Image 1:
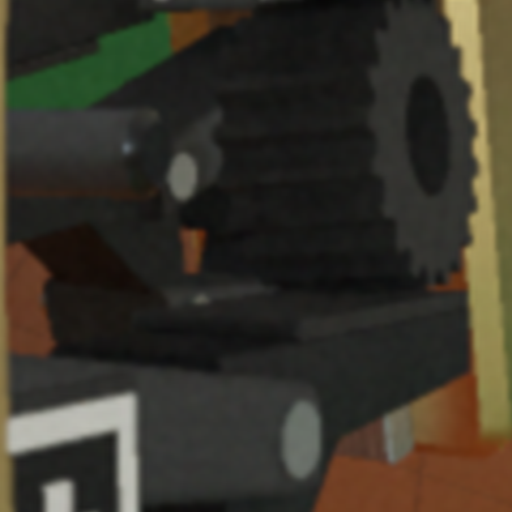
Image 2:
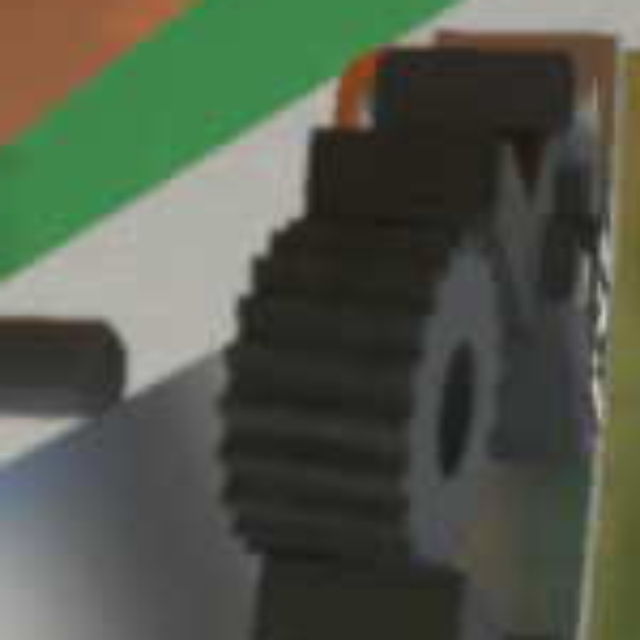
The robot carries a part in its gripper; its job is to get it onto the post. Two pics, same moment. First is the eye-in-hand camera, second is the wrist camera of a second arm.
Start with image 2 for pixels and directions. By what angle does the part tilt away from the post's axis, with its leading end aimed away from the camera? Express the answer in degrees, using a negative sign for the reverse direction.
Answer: 1
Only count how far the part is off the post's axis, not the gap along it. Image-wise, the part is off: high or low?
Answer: Low
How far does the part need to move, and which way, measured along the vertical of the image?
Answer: 0.7 mm toward the top
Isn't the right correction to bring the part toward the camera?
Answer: Yes
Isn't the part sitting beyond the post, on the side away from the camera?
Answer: Yes
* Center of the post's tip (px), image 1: x=157, y=153
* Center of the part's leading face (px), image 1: x=281, y=149
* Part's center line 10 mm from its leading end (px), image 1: x=401, y=137
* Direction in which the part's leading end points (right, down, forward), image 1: [-0.97, 0.09, 0.23]
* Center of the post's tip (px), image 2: x=114, y=370
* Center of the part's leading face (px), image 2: x=281, y=387
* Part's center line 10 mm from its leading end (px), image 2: x=425, y=405
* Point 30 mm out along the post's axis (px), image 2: x=548, y=385
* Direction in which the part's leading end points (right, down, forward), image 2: [-0.87, -0.11, 0.48]
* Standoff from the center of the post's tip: 11.8 mm
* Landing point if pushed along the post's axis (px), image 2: x=120, y=380
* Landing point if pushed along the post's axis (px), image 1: x=149, y=148
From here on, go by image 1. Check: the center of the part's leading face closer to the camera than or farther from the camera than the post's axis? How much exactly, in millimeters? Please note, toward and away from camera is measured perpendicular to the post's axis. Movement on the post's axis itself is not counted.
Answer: 1.3 mm closer
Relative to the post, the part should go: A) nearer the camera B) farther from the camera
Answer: B
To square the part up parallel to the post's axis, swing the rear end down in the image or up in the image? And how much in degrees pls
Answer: 5 deg down
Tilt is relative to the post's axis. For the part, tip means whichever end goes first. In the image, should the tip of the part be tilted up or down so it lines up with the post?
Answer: up
